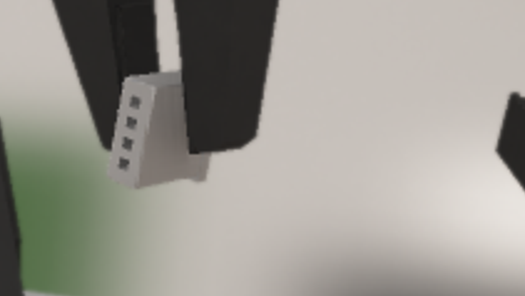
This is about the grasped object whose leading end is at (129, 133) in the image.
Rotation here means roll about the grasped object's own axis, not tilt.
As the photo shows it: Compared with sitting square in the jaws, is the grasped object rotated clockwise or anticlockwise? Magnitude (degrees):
Clockwise, 20°
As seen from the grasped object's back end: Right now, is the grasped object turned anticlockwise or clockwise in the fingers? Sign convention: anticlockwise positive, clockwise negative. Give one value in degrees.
20
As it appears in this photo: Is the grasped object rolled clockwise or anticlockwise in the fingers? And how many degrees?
Clockwise, 20°
